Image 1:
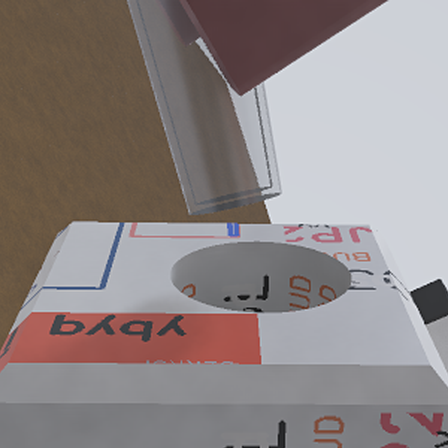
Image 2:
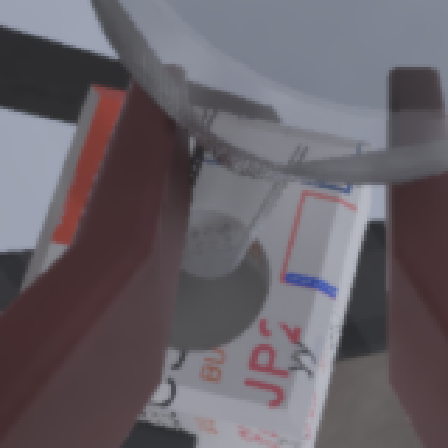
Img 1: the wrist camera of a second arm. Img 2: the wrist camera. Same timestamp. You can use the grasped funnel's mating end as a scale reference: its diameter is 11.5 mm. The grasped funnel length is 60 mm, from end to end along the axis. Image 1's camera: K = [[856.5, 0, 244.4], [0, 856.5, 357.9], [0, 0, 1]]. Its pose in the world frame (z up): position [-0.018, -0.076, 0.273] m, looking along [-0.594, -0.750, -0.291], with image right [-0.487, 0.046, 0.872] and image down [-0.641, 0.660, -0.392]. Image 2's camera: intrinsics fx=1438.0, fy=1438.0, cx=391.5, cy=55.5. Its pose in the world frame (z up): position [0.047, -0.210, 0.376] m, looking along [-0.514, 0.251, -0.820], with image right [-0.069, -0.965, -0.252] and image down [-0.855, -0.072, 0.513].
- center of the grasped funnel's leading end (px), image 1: (235, 203)
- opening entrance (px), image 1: (260, 273)
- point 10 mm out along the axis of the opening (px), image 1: (263, 174)
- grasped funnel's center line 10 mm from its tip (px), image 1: (211, 97)
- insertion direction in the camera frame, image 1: [-0.02, 0.88, 0.48]
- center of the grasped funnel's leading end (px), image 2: (206, 243)
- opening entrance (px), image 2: (195, 278)
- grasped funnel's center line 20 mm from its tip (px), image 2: (245, 153)
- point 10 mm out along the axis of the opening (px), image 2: (187, 252)
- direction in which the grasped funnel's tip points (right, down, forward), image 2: [-0.31, 0.57, 0.76]
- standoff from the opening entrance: 7 mm
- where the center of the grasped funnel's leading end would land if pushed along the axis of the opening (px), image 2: (210, 261)
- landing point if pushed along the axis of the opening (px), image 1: (234, 269)

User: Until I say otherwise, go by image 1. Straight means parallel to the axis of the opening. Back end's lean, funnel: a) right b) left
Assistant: b

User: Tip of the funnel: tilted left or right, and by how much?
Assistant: Right by 14°

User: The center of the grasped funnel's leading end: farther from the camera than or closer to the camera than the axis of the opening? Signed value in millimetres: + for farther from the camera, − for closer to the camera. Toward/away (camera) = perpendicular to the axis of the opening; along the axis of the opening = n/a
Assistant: 1

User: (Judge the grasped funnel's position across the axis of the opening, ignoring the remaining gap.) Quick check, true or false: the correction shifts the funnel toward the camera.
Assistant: True

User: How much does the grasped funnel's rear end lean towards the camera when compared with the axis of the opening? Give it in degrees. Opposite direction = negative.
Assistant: -14

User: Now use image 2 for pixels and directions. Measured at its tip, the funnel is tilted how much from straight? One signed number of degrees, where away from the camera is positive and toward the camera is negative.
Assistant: -5°

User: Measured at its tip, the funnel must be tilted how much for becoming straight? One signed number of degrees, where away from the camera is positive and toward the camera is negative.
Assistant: +5°
